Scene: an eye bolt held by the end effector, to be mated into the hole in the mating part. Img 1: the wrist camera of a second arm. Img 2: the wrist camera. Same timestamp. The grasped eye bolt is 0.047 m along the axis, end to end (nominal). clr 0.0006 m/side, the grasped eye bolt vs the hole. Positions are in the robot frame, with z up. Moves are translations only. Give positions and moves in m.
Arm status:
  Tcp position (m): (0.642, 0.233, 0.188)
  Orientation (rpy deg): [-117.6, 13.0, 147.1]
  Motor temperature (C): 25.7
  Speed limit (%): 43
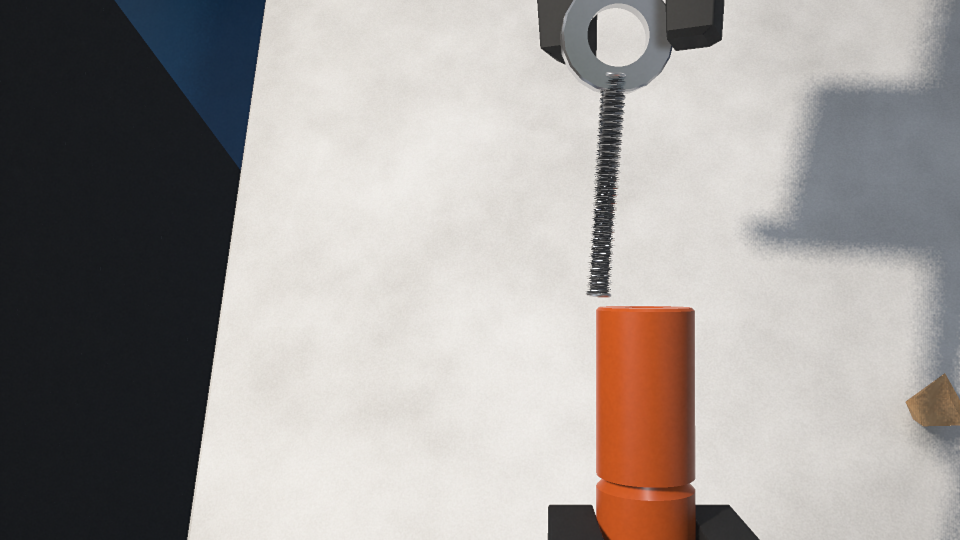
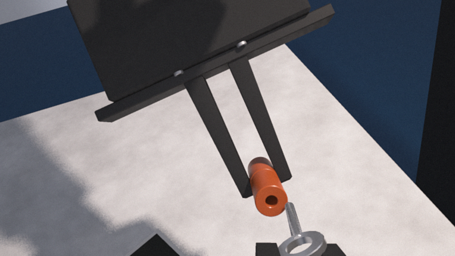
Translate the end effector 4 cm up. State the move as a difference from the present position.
(0.000, 0.000, 0.040)
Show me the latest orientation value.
[-117.6, 13.0, 147.1]
